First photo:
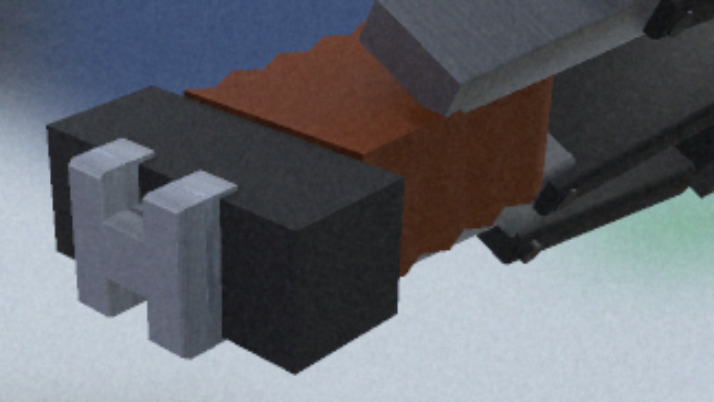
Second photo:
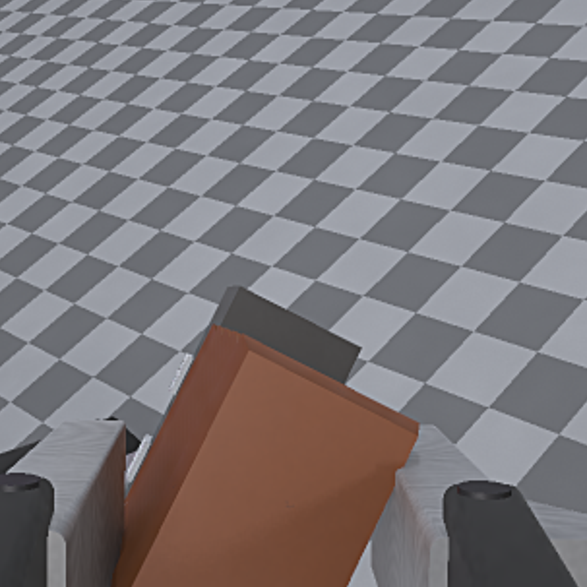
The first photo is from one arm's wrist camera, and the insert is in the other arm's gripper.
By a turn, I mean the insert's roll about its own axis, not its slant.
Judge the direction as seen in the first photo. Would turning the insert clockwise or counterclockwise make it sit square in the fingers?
Clockwise
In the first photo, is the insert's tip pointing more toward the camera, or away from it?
Toward
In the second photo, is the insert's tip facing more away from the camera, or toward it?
Away
